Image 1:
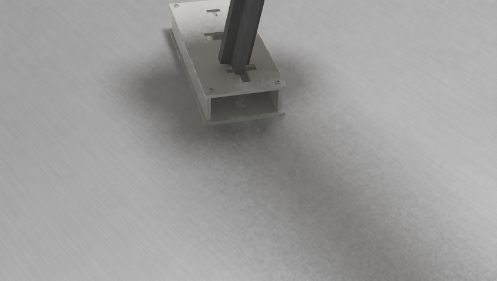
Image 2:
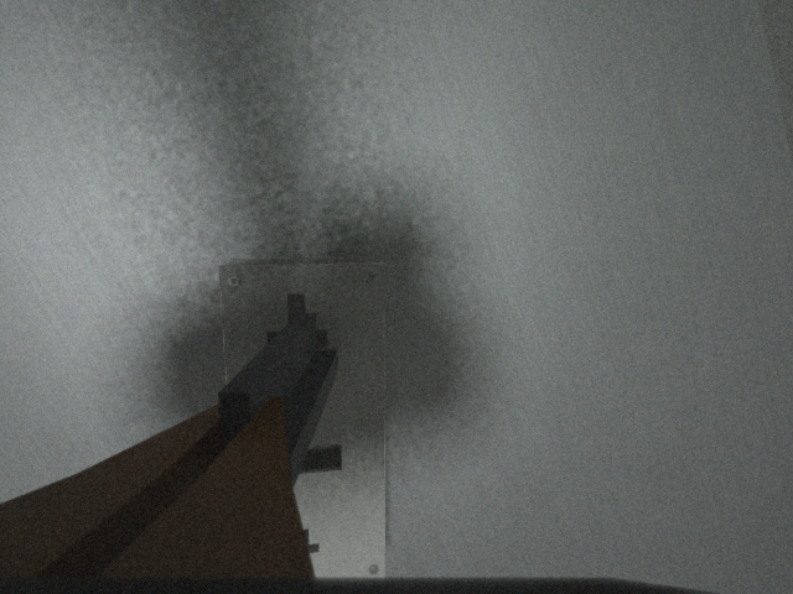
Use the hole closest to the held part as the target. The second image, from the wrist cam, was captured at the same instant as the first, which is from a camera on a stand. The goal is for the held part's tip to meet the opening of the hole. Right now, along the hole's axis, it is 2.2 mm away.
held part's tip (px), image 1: (235,66)
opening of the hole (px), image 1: (243,73)
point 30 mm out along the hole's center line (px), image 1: (244,38)
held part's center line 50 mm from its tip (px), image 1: (249,7)
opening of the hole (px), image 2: (296,323)
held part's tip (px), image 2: (308,341)
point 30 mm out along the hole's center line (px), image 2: (294,343)
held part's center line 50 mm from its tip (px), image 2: (274,389)
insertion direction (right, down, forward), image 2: [-0.18, -0.17, 0.97]
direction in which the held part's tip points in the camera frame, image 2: [0.00, -0.17, 0.99]
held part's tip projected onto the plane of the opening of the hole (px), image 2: (308,340)
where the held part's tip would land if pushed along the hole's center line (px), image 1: (235,69)
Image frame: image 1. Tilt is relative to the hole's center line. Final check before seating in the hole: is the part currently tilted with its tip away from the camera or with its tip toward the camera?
It is tilted with its tip 3.0° toward the camera.
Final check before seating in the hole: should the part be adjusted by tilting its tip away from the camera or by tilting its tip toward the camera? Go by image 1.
It should be adjusted by tilting its tip 3.0° away from the camera.
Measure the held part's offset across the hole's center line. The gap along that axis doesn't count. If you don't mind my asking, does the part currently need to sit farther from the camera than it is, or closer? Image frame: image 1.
closer
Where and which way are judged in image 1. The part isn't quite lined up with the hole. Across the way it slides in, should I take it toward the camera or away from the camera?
toward
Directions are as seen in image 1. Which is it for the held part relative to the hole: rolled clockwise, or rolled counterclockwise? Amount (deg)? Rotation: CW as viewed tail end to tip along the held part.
0.0°
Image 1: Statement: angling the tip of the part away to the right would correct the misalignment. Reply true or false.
true
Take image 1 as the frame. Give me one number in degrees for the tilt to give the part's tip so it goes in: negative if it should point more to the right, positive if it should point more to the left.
-9.8°
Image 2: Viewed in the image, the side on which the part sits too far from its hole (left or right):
Right
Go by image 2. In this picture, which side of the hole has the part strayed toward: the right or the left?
It has strayed toward the right.
